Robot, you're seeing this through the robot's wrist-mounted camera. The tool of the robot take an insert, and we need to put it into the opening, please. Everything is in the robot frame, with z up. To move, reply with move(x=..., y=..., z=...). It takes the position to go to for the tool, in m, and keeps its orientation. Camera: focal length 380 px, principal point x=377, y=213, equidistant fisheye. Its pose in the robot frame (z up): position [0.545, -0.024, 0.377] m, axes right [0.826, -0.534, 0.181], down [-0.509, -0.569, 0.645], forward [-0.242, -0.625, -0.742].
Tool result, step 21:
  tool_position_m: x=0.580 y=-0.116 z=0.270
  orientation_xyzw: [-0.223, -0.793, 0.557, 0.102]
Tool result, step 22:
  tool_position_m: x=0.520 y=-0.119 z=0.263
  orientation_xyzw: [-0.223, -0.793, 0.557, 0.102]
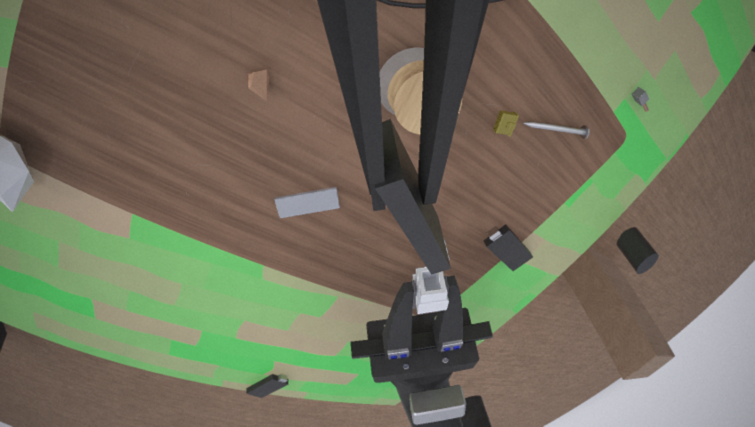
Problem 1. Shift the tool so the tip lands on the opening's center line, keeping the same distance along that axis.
move(x=0.518, y=-0.118, z=0.263)
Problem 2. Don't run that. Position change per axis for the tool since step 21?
x=-0.060 y=-0.003 z=-0.007
